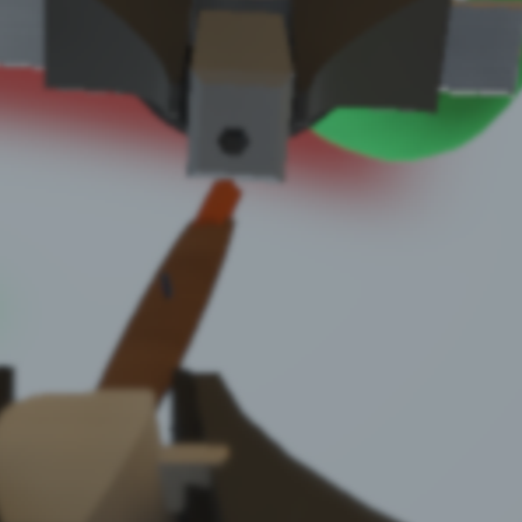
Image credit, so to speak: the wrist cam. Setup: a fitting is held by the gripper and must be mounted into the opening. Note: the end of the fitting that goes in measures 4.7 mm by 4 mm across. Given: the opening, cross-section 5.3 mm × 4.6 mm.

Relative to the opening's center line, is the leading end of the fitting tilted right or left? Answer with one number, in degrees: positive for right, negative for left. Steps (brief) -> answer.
Leading end at (225, 193)
50 mm back along its center line: (117, 419)
If it were straight, that would be at (220, 441)
The difference has a component of 103.8 px left
At about 12.42 px/mm, that's 103.8 / 12.42 = 8.4 mm
Its back end leans asin(8.4 / 50) = 10° that way, so its leading end points right
=> 10
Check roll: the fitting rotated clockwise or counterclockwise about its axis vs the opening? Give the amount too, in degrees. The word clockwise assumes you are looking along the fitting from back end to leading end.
Hard to tell from this view: probably between 3° clockwise and 26° counterclockwise. A closer look or another angle would help.
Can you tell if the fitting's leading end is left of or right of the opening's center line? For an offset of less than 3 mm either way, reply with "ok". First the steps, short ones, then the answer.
Leading end at (225, 193), opening at (233, 141)
Gap along the axis ≈ 26.2 mm
Pushed straight in, it lands at (227, 125)
Its miss has a component of 6.4 px left
Scale that way ≈ 6.61 px/mm
Offset = 6.4 / 6.61 = 1.0 mm
=> ok
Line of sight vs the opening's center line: 20°
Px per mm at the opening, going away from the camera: 6.1
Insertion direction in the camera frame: [0.13, -0.31, 0.94]
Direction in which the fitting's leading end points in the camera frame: [0.29, -0.28, 0.91]
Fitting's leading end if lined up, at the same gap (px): (233, 212)
